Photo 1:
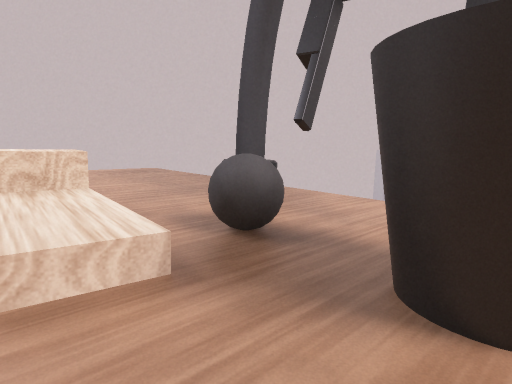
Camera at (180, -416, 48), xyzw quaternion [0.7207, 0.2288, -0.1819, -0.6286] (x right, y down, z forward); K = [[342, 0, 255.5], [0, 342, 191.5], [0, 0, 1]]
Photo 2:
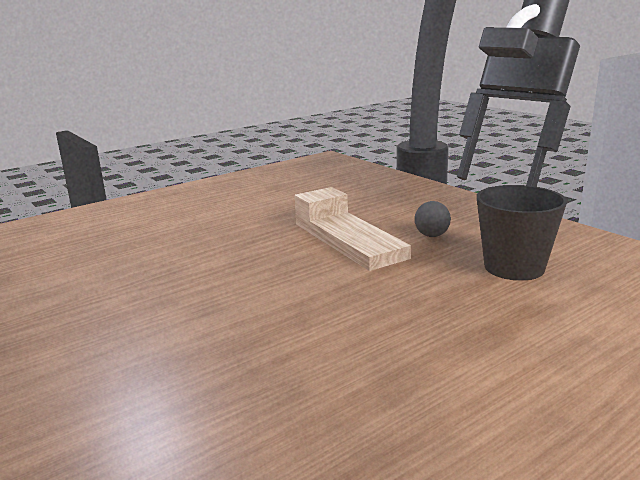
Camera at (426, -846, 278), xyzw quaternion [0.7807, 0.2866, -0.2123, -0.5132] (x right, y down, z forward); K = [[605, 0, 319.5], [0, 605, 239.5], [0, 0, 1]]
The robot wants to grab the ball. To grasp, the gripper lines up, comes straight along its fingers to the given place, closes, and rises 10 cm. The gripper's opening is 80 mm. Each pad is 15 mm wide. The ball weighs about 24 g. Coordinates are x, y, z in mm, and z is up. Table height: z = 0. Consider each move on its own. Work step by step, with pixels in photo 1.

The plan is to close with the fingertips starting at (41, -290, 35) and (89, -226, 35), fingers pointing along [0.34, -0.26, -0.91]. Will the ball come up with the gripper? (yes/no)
Open fingertips: (169, 165) and (304, 165)
Their height above the table: 35 mm
Way in: clear.
The fingers overlap it by 5 mm from their tips.
They meet a corner or a slope.
That's too steep for friction to hold.
Answer: no

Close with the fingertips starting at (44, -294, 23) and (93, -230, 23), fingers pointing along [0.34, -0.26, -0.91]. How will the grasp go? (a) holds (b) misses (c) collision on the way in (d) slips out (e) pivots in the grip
Open fingertips: (168, 189) and (306, 186)
Their height above the table: 23 mm
Way in: clear.
The fingers overlap it by 19 mm from their tips.
Width at the pads: 40 mm
Once gripped, the pads press on it about 10° from head-on.
Weight: about 24 g
Center of mass: (246, 191)
The pads can hold that.
Answer: a
